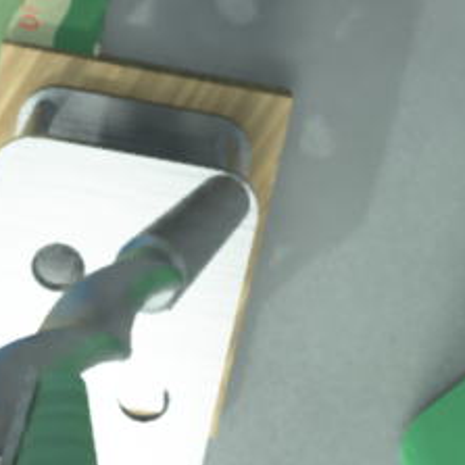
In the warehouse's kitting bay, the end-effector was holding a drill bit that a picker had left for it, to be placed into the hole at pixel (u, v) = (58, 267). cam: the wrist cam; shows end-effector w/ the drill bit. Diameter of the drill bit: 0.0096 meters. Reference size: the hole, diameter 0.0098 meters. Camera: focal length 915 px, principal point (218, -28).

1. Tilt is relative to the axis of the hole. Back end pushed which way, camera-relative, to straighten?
Away from the camera.
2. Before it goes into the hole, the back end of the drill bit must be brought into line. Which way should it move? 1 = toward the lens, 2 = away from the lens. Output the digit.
2
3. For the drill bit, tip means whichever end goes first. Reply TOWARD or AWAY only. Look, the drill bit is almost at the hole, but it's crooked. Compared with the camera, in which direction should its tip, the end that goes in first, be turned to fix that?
TOWARD
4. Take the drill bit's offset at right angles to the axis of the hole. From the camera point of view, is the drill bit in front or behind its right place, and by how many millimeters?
In front, 24 mm
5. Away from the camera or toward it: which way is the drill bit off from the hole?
toward
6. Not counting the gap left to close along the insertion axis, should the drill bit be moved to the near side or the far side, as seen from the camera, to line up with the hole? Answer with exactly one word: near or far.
far
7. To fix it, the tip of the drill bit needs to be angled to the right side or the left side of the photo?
It needs to be angled to the left side.
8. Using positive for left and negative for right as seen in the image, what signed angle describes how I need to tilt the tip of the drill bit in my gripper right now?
14.3°
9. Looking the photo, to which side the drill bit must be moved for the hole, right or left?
Left
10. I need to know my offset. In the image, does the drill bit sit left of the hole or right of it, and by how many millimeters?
Right of it, 28 mm
